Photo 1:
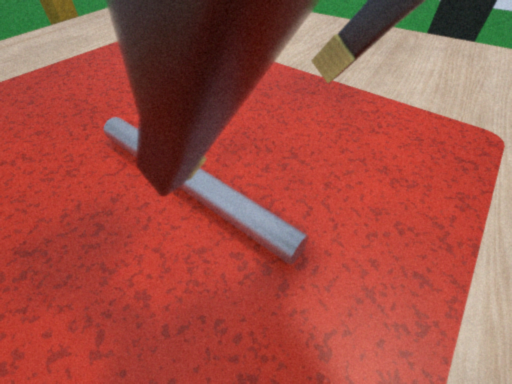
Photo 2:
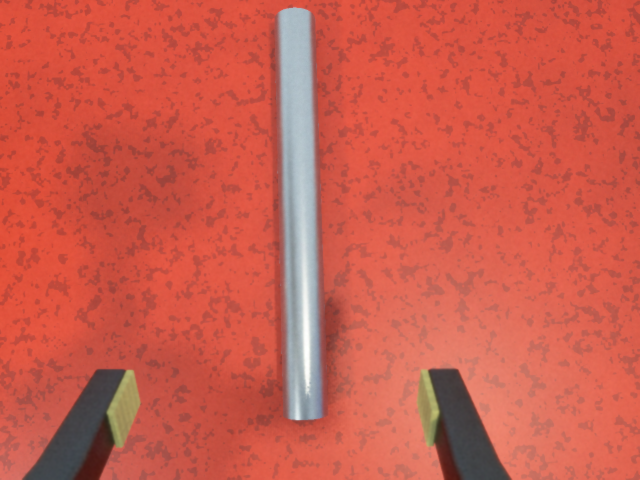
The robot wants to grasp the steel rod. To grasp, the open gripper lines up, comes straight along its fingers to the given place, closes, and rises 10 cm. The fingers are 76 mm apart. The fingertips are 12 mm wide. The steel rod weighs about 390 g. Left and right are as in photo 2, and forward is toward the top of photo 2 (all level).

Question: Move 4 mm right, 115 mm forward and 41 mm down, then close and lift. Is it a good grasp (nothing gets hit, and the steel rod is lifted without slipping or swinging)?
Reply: No.

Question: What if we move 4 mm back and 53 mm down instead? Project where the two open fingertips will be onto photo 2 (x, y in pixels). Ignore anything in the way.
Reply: (185, 376) and (390, 376)

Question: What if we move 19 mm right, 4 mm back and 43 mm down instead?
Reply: (233, 380) and (448, 379)

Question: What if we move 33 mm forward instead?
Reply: (144, 263) and (416, 264)

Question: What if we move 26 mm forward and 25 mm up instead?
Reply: (106, 285) and (436, 285)

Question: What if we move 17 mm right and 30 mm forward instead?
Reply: (202, 276) and (474, 276)

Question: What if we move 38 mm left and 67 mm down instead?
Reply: (98, 360) and (289, 360)

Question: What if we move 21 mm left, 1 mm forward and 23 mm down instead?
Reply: (96, 370) and (337, 370)
